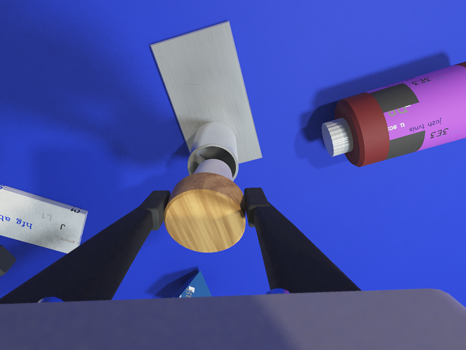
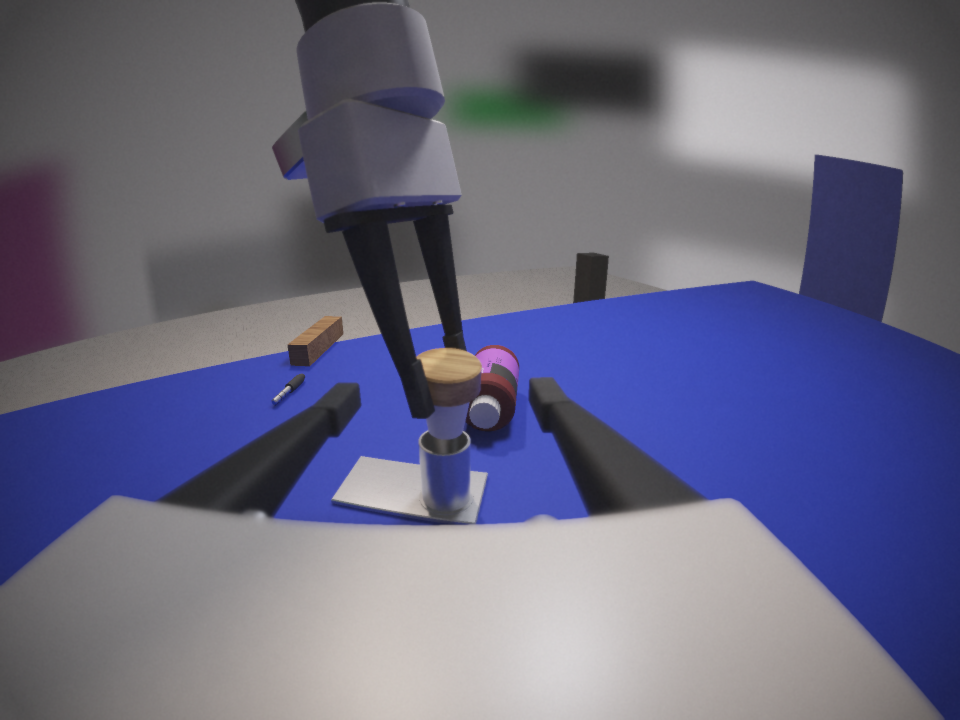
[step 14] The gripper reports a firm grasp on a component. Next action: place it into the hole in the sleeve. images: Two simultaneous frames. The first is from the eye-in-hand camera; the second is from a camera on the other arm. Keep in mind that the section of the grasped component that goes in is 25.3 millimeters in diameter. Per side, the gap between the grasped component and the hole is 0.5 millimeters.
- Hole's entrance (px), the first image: [213, 167]
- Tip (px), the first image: [214, 174]
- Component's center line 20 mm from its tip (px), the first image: [209, 195]
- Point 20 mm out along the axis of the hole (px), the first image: [211, 184]
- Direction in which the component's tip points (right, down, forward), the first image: [0.05, -0.52, 0.85]
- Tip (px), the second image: [445, 428]
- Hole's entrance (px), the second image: [444, 440]
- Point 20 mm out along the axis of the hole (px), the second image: [443, 408]
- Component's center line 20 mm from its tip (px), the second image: [445, 398]
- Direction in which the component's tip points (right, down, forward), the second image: [-0.06, 0.88, 0.48]
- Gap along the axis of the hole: 7.4 mm
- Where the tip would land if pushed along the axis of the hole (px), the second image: [445, 439]
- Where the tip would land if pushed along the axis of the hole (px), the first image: [214, 168]

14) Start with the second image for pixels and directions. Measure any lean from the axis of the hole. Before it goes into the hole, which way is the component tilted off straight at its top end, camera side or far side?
Camera side

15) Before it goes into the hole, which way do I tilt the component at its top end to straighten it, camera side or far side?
Far side

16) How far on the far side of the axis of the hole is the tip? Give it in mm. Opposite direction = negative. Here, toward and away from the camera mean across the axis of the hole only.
0.4

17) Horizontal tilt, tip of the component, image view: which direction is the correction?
Right

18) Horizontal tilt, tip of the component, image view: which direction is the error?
Left

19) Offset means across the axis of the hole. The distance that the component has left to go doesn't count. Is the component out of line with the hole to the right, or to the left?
right

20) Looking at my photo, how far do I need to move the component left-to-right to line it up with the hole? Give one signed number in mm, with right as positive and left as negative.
-0.9 mm

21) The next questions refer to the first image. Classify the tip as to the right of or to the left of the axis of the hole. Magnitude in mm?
0.8 mm right

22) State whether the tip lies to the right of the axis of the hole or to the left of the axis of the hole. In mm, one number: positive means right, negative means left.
0.8
